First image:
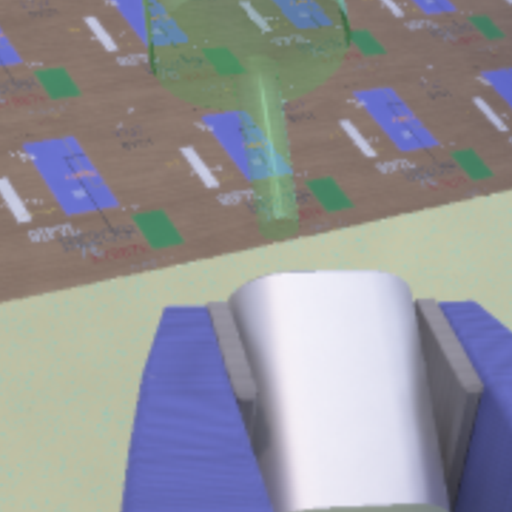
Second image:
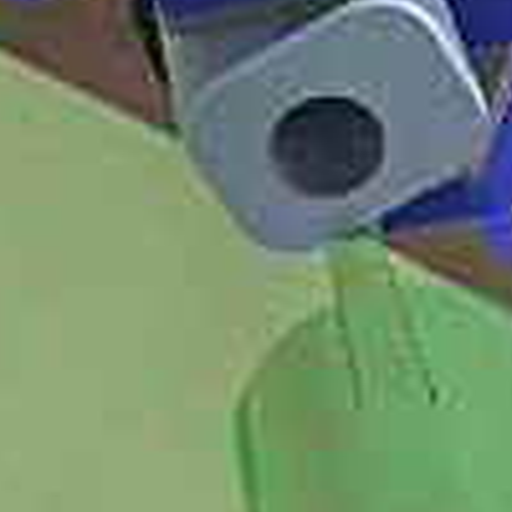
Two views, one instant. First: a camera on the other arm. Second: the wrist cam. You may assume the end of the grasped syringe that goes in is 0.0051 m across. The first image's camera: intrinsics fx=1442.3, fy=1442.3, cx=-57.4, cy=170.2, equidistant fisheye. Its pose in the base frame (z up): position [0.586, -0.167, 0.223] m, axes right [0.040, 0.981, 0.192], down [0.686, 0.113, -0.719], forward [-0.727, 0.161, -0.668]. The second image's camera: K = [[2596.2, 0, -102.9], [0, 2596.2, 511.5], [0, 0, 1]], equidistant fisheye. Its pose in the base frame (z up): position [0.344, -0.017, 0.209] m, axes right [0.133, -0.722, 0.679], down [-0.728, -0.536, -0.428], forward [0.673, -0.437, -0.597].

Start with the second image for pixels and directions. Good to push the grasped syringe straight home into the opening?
Yes. It's lined up and straight, so guide it straight in.
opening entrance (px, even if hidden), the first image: [294, 333]
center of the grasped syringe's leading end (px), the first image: [279, 229]
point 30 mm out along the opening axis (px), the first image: [257, 88]
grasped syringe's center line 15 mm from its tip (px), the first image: [260, 110]
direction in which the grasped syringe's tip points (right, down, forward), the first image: [0.00, 0.82, -0.57]
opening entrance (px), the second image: [326, 147]
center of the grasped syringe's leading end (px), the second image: [350, 232]
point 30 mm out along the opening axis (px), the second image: [390, 377]
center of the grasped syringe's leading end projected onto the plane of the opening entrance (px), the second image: [326, 147]
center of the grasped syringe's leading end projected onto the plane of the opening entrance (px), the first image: [294, 333]
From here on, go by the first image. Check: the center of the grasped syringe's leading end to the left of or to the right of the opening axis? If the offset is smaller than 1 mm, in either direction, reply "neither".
neither
